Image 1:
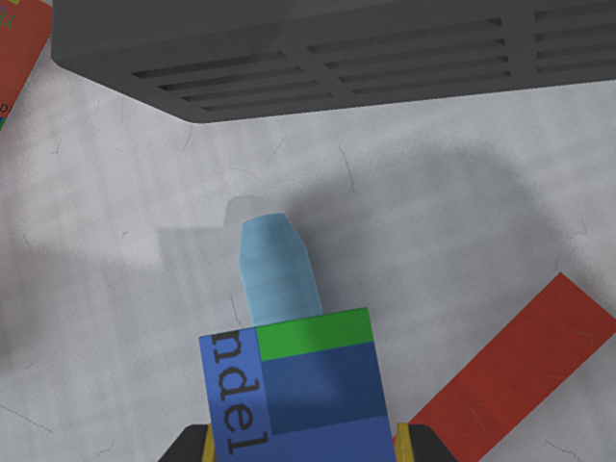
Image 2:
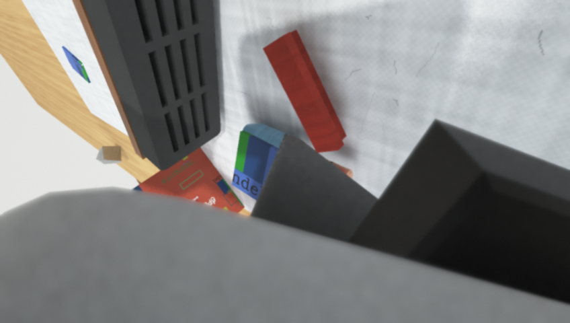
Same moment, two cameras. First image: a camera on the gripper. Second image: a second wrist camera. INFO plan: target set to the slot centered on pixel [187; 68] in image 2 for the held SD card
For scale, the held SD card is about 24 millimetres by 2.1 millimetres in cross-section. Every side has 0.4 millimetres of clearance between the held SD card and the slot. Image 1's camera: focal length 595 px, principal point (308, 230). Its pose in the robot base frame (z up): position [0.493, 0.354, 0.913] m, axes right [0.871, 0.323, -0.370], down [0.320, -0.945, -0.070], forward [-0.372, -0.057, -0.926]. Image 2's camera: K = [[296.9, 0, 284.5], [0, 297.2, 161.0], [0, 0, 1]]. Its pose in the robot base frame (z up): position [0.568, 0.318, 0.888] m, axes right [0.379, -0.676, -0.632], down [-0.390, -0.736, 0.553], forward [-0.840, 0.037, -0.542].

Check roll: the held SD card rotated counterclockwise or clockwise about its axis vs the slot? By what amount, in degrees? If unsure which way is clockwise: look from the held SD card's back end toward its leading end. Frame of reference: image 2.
Clockwise, 22 degrees
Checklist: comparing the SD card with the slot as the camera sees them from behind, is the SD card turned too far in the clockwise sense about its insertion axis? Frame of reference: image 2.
Yes
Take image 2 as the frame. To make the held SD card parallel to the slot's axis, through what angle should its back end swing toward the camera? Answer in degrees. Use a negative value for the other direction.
-8
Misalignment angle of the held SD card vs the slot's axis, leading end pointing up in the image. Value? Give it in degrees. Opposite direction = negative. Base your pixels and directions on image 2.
-7
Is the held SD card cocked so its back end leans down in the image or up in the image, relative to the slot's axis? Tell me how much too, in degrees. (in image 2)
Up, 7 degrees
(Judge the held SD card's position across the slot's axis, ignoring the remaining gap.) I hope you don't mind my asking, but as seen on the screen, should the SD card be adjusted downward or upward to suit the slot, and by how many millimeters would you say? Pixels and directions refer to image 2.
Upward, 17.1 mm
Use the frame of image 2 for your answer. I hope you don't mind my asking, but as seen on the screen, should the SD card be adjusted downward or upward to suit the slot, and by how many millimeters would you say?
Upward, 17.1 mm
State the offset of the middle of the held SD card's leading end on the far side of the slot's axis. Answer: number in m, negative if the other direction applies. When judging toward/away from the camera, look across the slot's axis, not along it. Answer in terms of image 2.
0.0101
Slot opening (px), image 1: (419, 70)
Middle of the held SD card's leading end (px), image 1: (283, 321)
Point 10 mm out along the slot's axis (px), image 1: (420, 137)
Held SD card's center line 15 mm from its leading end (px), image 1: (301, 429)
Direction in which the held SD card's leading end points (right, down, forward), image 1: [-0.17, -0.98, 0.12]
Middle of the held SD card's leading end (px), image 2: (237, 158)
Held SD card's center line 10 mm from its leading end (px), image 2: (256, 169)
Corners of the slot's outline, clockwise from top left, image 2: (179, 40), (186, 38), (193, 91), (188, 94)
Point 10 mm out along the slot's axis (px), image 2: (204, 79)
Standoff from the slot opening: 0.0367 m
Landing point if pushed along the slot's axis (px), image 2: (177, 111)
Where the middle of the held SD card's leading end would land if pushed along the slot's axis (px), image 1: (285, 67)
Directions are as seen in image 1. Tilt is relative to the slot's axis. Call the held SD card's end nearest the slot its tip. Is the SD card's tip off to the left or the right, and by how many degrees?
The left, 10°
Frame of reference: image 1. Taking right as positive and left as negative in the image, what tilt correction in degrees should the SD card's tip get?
10°
